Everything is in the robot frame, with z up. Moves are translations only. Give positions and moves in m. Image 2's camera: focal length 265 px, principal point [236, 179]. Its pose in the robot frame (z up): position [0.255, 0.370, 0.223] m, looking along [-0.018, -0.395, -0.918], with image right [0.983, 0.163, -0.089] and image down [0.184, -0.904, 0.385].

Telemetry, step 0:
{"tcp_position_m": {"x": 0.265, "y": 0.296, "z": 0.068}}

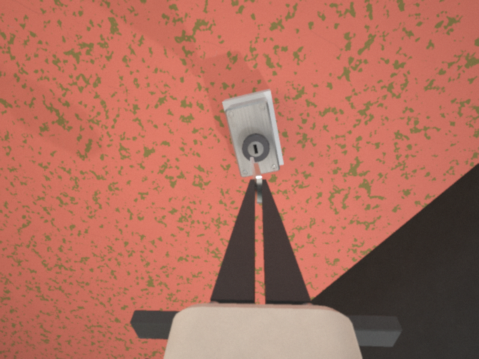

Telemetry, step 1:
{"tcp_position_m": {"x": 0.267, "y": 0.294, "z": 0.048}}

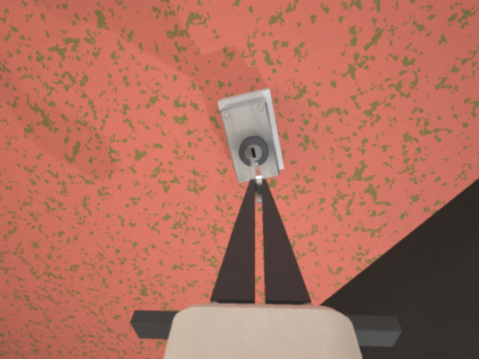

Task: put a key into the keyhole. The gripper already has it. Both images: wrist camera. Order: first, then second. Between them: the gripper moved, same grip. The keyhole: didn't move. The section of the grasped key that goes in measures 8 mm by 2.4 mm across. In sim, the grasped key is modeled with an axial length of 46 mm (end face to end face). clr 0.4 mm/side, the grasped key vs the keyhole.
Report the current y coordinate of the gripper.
0.294
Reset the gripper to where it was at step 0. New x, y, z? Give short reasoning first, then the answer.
Now at {"x": 0.267, "y": 0.294, "z": 0.048}
Move by {"x": -0.002, "y": 0.002, "z": 0.020}
x: 0.267 - 0.002 = 0.265
y: 0.294 + 0.002 = 0.296
z: 0.048 + 0.020 = 0.068
Answer: {"x": 0.265, "y": 0.296, "z": 0.068}
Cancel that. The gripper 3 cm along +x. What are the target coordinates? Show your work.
Now at {"x": 0.267, "y": 0.294, "z": 0.048}
Move by {"x": 0.030, "y": 0.000, "z": 0.000}
x: 0.267 + 0.030 = 0.297
y: 0.294 + 0.000 = 0.294
z: 0.048 + 0.000 = 0.048
Answer: {"x": 0.297, "y": 0.294, "z": 0.048}
